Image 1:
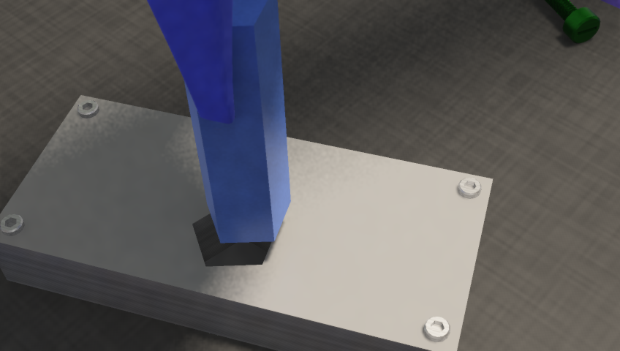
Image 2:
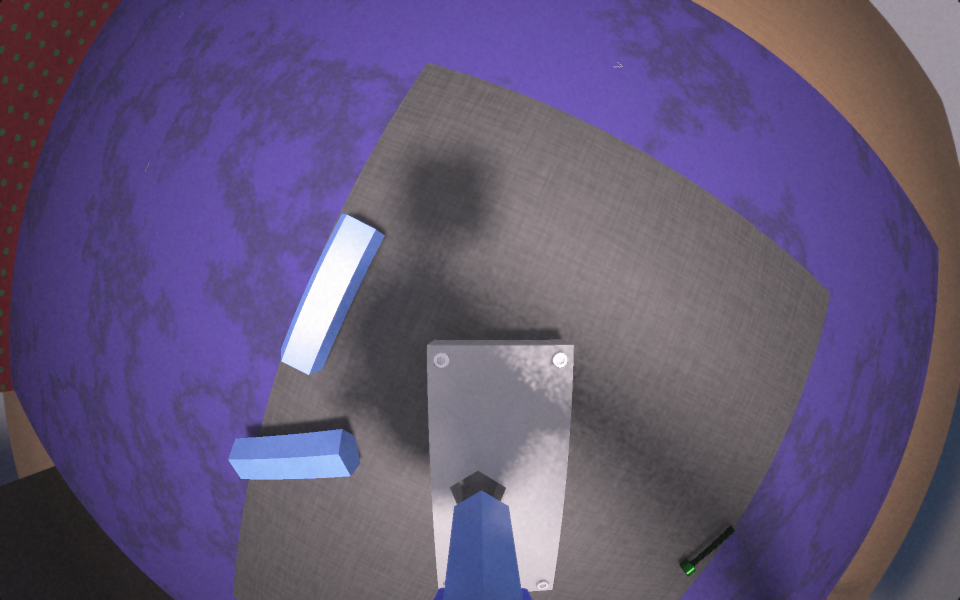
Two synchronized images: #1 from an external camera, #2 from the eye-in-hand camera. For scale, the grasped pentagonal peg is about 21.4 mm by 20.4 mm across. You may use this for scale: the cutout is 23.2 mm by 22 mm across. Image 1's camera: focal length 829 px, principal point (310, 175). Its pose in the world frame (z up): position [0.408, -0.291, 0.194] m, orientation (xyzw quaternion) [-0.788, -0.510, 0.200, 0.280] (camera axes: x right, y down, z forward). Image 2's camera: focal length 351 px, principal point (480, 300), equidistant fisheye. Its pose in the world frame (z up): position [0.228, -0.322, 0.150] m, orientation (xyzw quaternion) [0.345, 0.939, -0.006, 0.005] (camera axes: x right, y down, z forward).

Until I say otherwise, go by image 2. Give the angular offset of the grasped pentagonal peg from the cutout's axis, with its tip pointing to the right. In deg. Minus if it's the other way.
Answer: -1
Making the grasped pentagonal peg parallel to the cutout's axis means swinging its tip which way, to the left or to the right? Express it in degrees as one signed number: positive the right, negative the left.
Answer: 1
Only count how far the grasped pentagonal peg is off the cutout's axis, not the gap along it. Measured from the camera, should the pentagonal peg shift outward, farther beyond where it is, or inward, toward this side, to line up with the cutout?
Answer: Inward
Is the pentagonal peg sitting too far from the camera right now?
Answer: Yes
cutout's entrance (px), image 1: (235, 234)
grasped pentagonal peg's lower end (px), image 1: (248, 213)
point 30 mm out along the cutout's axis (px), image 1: (222, 157)
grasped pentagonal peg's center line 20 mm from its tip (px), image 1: (241, 159)
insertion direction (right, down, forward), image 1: [0.03, 0.65, 0.76]
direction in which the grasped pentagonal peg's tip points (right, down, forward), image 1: [0.02, 0.66, 0.75]
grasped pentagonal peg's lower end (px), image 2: (481, 513)
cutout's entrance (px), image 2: (477, 495)
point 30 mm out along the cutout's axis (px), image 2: (476, 538)
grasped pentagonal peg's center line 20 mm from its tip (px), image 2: (481, 543)
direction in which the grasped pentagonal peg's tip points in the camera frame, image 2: [0.00, 0.01, 1.00]
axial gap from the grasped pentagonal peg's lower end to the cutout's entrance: 8.3 mm
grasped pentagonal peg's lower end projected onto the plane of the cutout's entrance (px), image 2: (481, 502)
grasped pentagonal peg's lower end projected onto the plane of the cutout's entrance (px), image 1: (251, 232)
